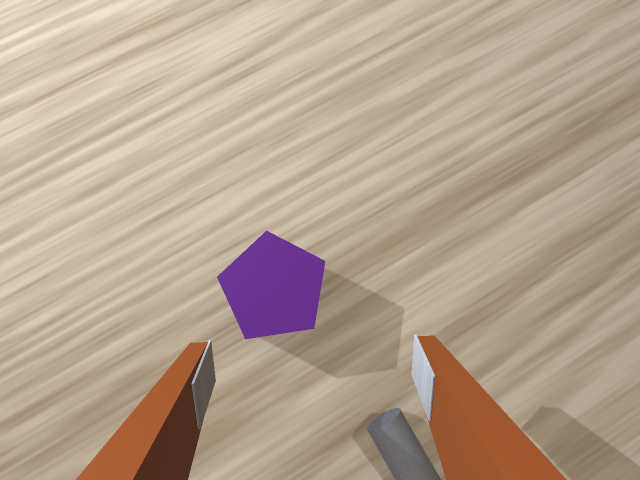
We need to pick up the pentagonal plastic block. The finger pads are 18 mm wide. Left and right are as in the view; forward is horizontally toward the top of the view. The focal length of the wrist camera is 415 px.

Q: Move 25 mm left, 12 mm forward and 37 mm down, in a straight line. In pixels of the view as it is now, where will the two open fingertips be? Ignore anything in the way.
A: (178, 325) and (338, 321)

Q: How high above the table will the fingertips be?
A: 20 mm

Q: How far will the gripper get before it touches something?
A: All the way

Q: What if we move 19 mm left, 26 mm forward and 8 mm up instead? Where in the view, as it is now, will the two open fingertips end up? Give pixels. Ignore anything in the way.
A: (158, 289) and (363, 283)

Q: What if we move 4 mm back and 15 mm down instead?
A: (223, 367) and (405, 362)

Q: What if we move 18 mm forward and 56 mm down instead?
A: (240, 314) and (385, 310)
